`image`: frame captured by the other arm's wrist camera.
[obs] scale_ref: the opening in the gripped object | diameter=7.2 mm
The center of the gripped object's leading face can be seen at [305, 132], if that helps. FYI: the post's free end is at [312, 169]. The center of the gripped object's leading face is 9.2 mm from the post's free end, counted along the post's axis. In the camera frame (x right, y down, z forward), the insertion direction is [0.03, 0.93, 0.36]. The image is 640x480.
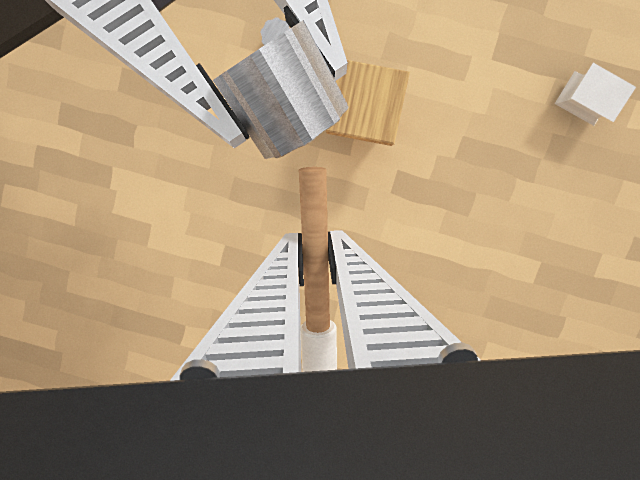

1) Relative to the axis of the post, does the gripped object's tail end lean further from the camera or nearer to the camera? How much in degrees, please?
Nearer, 8°

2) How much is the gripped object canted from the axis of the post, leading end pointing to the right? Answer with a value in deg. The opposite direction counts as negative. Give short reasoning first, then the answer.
Leading end at [305, 132]
20 mm back along its center line: [258, 52]
If it were straight, that would be at [301, 39]
The difference has a component of 43.3 px to the left
At about 4.55 px/mm, that's 43.3 / 4.55 = 9.5 mm
Its tail end leans asin(9.5 / 20) = 28° that way, so its leading end points to the right
Answer: 28
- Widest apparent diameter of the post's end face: 28 px
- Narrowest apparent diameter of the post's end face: 5 px
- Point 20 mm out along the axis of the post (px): [309, 83]
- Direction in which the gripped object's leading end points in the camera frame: [0.50, 0.75, 0.43]
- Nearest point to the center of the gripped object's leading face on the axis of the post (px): [311, 131]
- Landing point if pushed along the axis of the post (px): [307, 170]
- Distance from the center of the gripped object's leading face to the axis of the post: 1.8 mm
